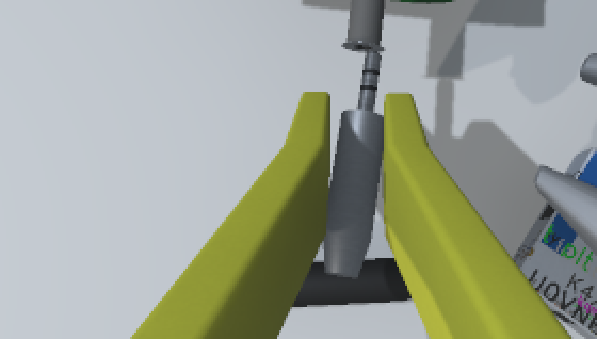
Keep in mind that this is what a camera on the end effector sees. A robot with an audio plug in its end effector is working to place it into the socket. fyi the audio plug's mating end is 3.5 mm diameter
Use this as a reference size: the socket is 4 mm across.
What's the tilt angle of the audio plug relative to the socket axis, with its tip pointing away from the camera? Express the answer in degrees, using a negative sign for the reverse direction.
6
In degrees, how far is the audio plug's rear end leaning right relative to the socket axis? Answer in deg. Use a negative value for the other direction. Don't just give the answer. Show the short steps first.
Tip at (373, 53)
30 mm back along its center line: (353, 194)
If it were straight, that would be at (359, 197)
The difference has a component of 6.7 px left
At about 4.97 px/mm, that's 6.7 / 4.97 = 1.3 mm
Its rear end leans asin(1.3 / 30) = 2° that way, so its tip points right
Answer: -2
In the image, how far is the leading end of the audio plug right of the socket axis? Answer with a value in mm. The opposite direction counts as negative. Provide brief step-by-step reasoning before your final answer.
Tip at (373, 53), socket at (363, 47)
Gap along the axis ≈ 0.3 mm
Pushed straight in, it lands at (374, 51)
Its miss has a component of 11.2 px right
Scale that way ≈ 4.69 px/mm
Offset = 11.2 / 4.69 = 2.4 mm
Answer: 2.4
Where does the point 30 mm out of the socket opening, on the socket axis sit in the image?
(347, 193)
